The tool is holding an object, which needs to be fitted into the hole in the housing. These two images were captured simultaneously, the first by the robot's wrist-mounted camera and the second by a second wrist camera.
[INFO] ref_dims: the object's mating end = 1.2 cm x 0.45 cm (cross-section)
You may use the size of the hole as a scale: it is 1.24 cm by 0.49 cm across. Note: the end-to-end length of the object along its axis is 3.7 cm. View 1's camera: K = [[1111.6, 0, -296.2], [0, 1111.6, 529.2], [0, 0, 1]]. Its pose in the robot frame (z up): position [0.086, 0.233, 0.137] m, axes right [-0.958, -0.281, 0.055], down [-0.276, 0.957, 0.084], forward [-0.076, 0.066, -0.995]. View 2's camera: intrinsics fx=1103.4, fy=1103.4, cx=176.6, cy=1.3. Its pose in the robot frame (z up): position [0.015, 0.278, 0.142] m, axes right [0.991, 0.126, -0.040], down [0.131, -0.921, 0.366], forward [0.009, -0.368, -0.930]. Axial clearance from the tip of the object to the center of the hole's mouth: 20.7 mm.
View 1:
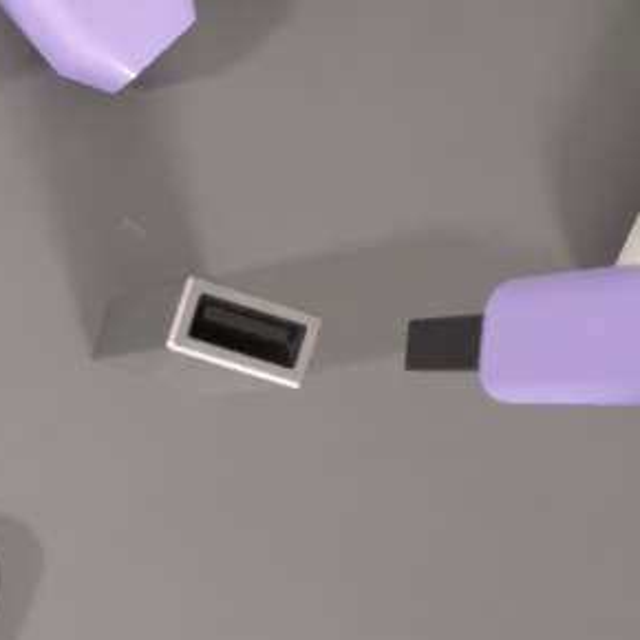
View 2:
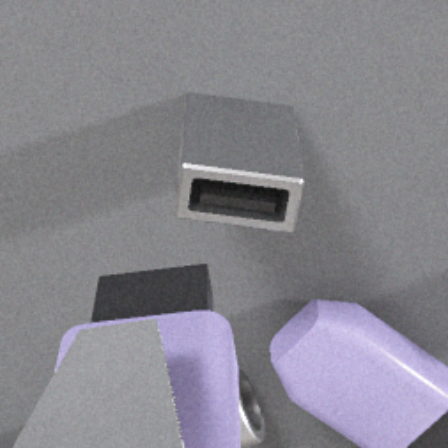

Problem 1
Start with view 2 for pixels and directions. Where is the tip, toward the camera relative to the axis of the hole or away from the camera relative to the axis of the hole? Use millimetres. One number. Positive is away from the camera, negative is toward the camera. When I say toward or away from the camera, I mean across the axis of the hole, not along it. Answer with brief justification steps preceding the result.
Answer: View 2: tip at [155, 286], hole at [238, 200]
View 1: tip at [470, 345], hole at [247, 331]
Let g be the gap along the axis, d the offset away from view 2's camera, and s the offset to the right in view 2
s ≈ -9.3 mm
In view 2 it looks 9.1 mm out along the axis: 0.52 g + 0.85 d + 0.05 s = 9.1
In view 1 it looks 4.6 mm across the axis (down is positive): -0.94 d - 0.34 s = 4.6
Solving: g = 20.9 mm, d = -1.5 mm
Final answer: -1.5

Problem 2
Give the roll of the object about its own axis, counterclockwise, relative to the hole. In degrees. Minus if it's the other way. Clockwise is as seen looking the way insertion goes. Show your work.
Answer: Across its tip, its midline runs from [101, 292] to [210, 279]
Matched to the hole, that would run from [101, 279] to [210, 293]
So it's rolled about 16° counterclockwise
Final answer: 16

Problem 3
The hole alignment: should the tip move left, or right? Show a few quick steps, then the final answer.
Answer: Tip at [155, 286], hole at [238, 200]
Gap along the axis ≈ 20.7 mm
Pushed straight in, it lands at [165, 187]
Its miss has a component of 73.7 px left
Scale that way ≈ 7.91 px/mm
Offset = 73.7 / 7.91 = 9.3 mm
Final answer: Right

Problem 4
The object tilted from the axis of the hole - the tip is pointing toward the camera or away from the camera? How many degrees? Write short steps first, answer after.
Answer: If it were straight, the object would be seen about 36° from end-on
It's seen about 33° from end-on
Its tail end leans 36 - 33 = 3° toward the camera, so its tip points away from the camera
Final answer: Away, 3 degrees
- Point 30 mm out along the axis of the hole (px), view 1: [452, 296]
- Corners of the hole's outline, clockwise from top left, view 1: [200, 291], [308, 325], [293, 370], [186, 337]
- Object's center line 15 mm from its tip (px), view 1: [615, 339]
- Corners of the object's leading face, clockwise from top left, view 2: [98, 275], [207, 262], [213, 297], [105, 310]
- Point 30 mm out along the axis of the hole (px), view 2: [242, 357]
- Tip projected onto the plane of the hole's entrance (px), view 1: [327, 361]
